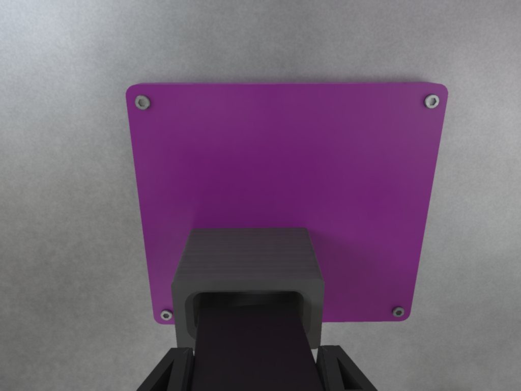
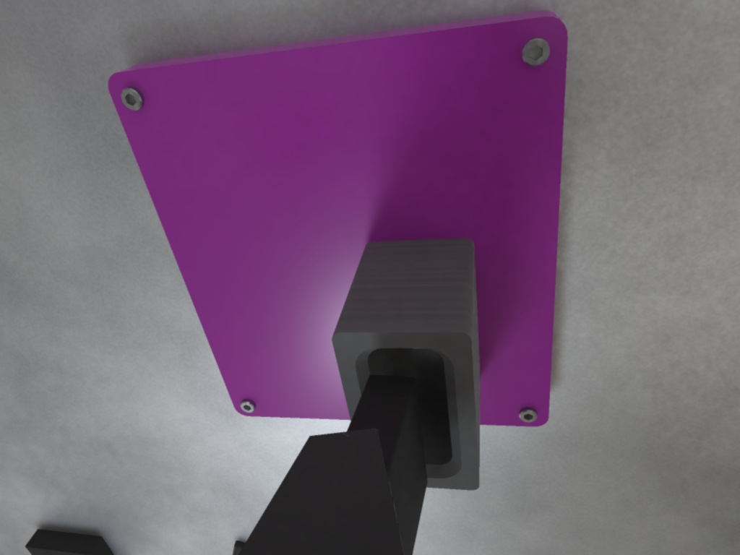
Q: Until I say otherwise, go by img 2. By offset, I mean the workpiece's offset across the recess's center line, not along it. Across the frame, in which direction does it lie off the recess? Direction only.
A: left
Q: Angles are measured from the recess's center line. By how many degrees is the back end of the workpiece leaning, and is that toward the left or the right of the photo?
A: 5°, toward the left.
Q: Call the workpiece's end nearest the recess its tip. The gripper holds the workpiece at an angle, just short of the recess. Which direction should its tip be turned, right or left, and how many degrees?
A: Left, 5 degrees
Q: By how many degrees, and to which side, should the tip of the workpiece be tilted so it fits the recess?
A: 5° to the left
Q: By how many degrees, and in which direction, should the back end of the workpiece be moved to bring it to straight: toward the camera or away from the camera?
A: 4°, away from the camera
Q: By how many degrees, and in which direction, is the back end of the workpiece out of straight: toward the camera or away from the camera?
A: 4°, toward the camera
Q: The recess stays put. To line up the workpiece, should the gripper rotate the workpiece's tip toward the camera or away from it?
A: Rotate the tip 4° toward the camera.
